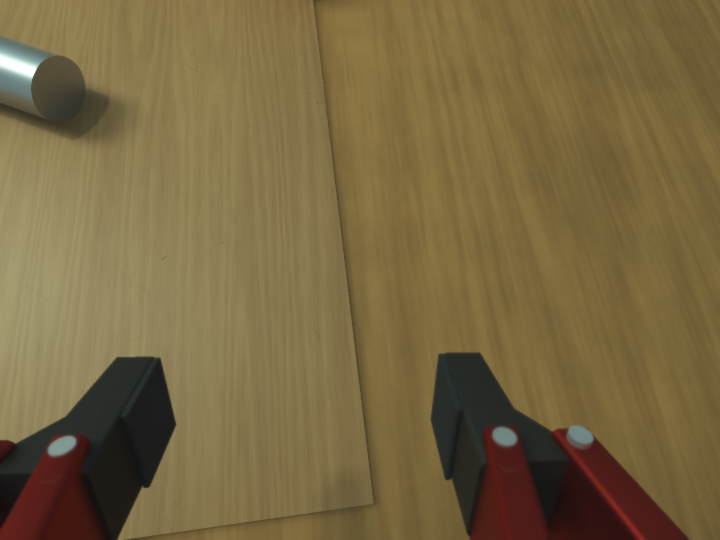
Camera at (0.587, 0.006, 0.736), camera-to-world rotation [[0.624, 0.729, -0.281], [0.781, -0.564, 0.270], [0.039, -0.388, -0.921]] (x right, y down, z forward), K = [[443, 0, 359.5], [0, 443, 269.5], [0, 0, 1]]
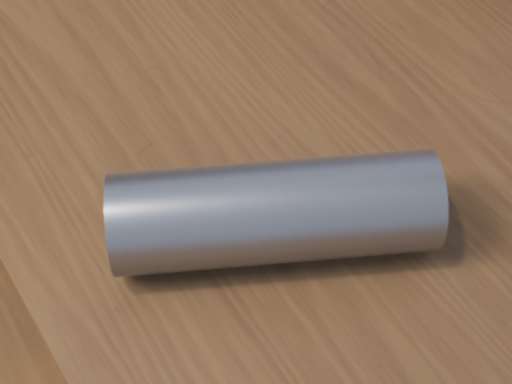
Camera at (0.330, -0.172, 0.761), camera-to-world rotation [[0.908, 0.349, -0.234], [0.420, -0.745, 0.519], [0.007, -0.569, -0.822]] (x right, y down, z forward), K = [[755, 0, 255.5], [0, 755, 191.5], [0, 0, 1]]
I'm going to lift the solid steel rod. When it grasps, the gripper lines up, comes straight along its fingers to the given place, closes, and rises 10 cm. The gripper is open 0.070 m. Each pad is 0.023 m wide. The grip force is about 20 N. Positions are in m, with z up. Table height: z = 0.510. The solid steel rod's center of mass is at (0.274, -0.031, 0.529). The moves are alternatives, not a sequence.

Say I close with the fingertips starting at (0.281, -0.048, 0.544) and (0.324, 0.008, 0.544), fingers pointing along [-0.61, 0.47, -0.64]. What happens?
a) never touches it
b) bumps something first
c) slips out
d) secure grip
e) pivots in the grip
c

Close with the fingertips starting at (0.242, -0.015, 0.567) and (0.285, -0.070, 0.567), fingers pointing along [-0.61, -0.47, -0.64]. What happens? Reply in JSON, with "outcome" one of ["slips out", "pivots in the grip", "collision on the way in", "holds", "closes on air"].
{"outcome": "closes on air"}
